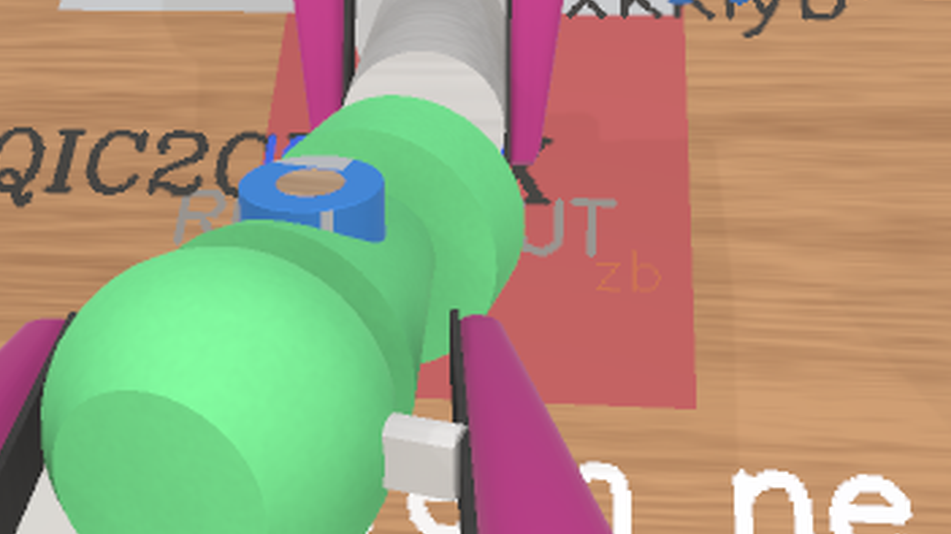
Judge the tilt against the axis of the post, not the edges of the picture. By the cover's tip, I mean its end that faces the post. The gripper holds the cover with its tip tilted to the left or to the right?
The tip is tilted to the right.

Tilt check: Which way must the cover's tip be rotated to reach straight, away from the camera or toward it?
The tip must be rotated 3° away from the camera.

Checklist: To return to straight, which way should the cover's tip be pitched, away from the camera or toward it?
The tip should be pitched 3° away from the camera.
